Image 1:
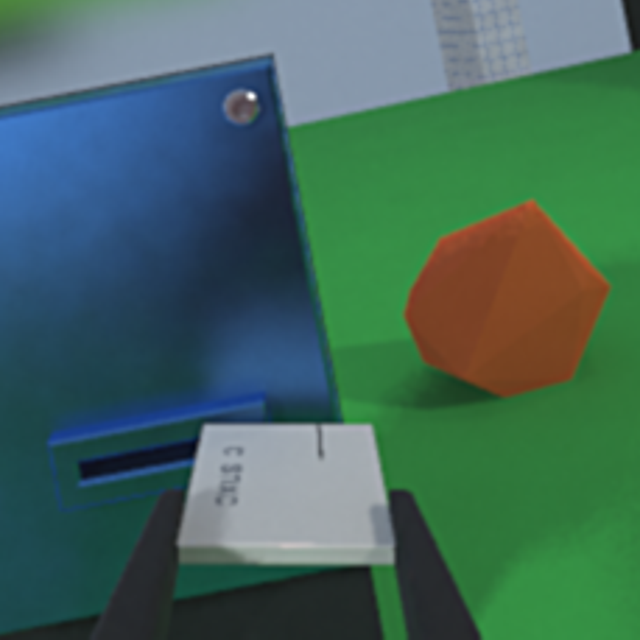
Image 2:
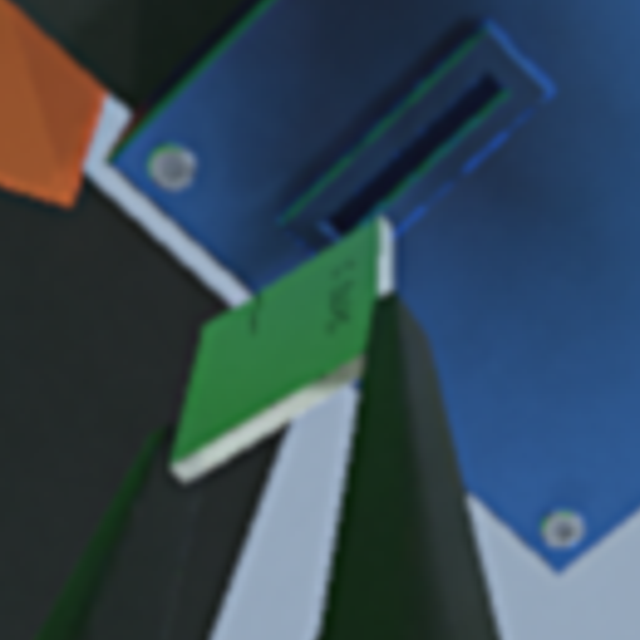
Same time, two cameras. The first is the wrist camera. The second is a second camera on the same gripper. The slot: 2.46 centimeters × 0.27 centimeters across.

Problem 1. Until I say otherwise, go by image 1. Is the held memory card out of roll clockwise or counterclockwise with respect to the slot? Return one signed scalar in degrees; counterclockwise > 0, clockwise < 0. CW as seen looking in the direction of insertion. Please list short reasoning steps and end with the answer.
Across its leading end, its midline runs from (204, 431) to (371, 431)
Matched to the slot, that would run from (205, 447) to (370, 415)
So it's rolled about 11° clockwise
=> -11

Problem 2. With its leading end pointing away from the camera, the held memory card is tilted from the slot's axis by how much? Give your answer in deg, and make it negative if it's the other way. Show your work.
If it were straight, the held memory card would be seen about 24° from end-on
It's seen about 22° from end-on
Its tail end leans 24 - 22 = 2° toward the camera, so its leading end points away from the camera
=> 2

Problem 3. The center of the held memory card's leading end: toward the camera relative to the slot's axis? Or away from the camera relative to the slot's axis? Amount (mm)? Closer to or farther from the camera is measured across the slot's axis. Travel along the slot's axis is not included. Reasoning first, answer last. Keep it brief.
Image 1: leading end at (287, 431), slot at (162, 457)
Image 2: leading end at (297, 278), slot at (413, 159)
Let g be the gap along the axis, d the offset away from image 1's camera, and s the offset to the right in image 1
s ≈ 17.4 mm
In image 1 it looks -7.4 mm out along the axis: 0.44 g + 0.89 d - 0.11 s = -7.4
In image 2 it looks 13.8 mm out along the axis: 0.32 g - 0.84 d + 0.45 s = 13.8
Solving: g = 1.1 mm, d = -6.7 mm
=> toward, 6.7 mm
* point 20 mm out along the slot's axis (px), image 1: (141, 534)
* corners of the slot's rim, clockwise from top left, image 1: (76, 464), (244, 431), (247, 450), (80, 483)
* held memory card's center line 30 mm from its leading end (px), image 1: (286, 545)
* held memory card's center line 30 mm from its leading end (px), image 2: (279, 405)
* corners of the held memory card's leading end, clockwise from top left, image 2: (205, 325), (381, 215), (392, 230), (216, 339)
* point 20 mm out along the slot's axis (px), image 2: (409, 225)
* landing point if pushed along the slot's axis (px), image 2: (298, 274)
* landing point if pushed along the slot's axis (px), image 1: (287, 427)

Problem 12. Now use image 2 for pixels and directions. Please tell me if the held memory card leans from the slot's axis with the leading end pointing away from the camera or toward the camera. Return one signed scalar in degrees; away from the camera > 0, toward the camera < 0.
-1
